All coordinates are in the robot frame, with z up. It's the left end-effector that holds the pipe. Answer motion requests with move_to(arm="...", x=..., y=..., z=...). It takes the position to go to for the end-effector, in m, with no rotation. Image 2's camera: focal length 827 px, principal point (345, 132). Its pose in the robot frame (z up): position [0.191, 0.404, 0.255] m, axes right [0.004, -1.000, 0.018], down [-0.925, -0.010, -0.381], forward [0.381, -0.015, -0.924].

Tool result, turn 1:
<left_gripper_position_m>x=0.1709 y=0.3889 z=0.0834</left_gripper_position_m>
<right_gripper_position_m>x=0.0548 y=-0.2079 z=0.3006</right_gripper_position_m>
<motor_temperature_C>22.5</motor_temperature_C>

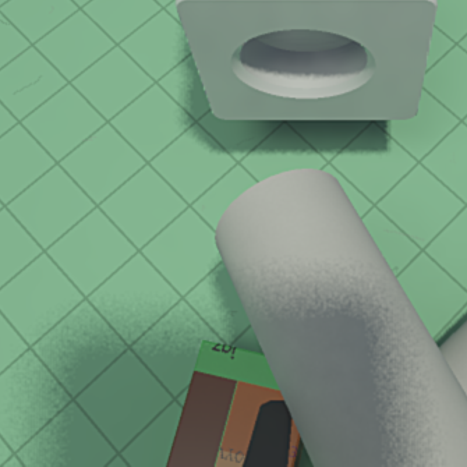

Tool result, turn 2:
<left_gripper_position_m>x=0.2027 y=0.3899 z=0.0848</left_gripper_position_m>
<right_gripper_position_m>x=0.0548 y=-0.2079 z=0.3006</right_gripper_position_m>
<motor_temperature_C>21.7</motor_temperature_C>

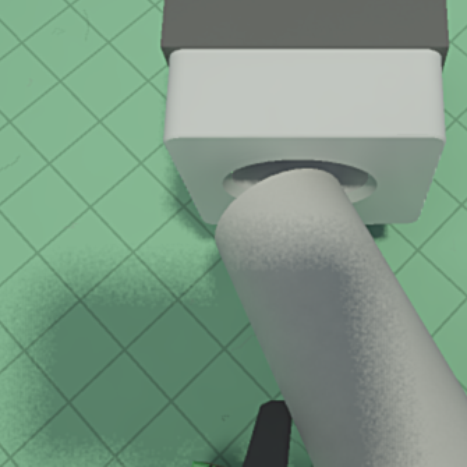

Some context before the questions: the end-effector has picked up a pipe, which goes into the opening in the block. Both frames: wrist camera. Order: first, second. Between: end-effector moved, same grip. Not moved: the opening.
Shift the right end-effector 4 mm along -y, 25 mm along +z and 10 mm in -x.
move_to(arm="right", x=0.0448, y=-0.2119, z=0.3256)
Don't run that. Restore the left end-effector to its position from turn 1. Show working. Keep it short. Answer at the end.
Now at x=0.2027 y=0.3899 z=0.0848
Move by x=-0.0318 y=-0.0010 z=-0.0014
x: 0.2027 - 0.0318 = 0.1709
y: 0.3899 - 0.0010 = 0.3889
z: 0.0848 - 0.0014 = 0.0834
So: move_to(arm="left", x=0.1709, y=0.3889, z=0.0834)
